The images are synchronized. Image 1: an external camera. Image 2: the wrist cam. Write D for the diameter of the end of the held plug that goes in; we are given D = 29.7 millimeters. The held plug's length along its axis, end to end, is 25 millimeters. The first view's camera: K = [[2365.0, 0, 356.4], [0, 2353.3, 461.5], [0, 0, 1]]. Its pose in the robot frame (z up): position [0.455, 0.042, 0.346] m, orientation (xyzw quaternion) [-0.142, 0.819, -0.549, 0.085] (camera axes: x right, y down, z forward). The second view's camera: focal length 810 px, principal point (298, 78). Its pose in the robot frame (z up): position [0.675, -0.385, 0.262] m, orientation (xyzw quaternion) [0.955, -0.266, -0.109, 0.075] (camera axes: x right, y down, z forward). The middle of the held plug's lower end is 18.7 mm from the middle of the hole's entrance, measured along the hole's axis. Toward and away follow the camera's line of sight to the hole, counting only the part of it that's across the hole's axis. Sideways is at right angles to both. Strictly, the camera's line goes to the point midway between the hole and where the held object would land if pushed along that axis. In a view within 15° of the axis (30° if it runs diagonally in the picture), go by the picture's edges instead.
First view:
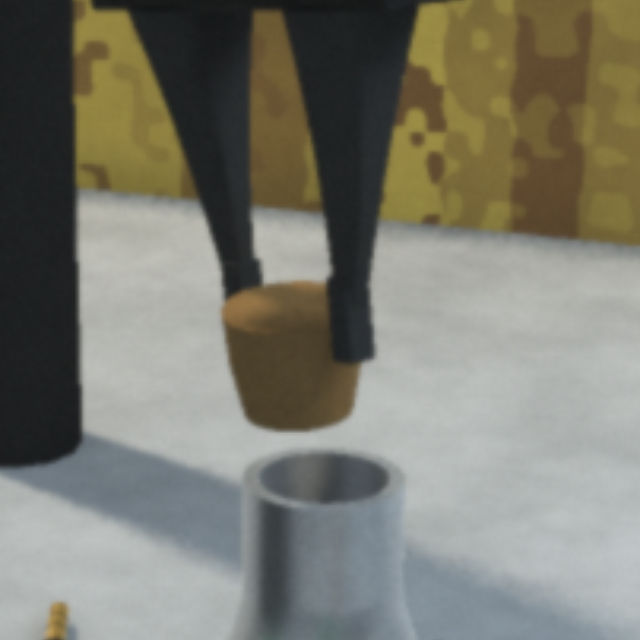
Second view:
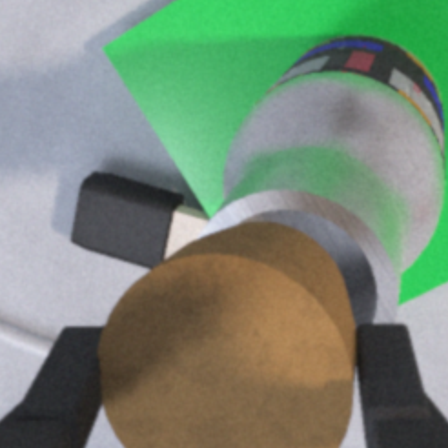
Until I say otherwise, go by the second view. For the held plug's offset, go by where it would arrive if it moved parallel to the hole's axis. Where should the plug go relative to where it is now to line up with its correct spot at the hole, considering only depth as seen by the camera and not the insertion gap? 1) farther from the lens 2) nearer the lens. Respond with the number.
1

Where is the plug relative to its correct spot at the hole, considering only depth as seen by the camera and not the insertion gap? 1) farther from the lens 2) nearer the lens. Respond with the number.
2

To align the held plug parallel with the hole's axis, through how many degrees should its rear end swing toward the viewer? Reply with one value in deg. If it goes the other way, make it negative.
-5

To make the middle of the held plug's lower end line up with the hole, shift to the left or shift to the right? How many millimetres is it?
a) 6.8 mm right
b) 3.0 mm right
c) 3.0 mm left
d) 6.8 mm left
b

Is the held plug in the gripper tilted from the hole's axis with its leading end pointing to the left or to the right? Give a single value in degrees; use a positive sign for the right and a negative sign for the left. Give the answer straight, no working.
+2

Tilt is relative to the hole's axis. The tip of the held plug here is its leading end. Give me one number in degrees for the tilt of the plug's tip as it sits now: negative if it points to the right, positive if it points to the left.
-2°
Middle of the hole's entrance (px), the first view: (324, 477)
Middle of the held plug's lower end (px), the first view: (298, 409)
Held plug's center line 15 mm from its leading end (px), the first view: (294, 347)
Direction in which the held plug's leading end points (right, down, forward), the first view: [0.05, 0.90, 0.43]
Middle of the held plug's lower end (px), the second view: (265, 301)
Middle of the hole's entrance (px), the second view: (289, 292)
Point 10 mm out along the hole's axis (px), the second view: (278, 320)
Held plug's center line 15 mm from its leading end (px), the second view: (241, 346)
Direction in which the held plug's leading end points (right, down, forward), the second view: [0.17, -0.12, 0.98]
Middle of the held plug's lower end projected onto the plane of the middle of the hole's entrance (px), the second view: (288, 250)
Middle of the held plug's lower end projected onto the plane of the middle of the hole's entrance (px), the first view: (298, 485)

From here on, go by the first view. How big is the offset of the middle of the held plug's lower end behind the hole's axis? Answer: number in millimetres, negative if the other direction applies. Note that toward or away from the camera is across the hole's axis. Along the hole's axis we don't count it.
-5.0

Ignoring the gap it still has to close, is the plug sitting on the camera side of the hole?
Yes

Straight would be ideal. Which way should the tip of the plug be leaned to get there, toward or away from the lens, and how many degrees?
Toward the lens, 3°

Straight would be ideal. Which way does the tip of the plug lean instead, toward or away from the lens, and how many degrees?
Away from the lens, 3°
